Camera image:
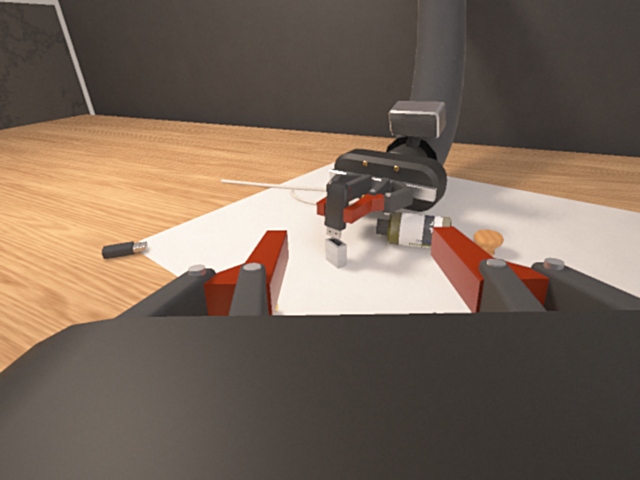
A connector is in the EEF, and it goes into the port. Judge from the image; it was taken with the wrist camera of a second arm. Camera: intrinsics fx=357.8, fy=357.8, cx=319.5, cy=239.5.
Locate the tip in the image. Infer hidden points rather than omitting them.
(333, 236)
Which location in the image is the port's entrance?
(335, 241)
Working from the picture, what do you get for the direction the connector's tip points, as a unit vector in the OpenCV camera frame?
[-0.08, 0.91, 0.41]
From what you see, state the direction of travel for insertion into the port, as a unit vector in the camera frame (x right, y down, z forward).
[0.03, 0.87, 0.48]
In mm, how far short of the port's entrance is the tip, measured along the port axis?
4.3 mm
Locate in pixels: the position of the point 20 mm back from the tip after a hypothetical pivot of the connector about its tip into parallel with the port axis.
(333, 215)
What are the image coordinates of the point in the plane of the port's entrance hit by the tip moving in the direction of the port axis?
(334, 240)
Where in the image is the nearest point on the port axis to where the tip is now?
(335, 237)
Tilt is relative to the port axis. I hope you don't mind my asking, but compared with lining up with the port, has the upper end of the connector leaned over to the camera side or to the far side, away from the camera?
Far side
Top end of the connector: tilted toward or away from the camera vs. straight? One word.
away
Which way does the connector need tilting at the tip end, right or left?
Right
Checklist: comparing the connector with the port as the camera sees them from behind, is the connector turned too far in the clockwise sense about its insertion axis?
No
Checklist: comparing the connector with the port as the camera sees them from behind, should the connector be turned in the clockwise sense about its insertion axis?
Yes
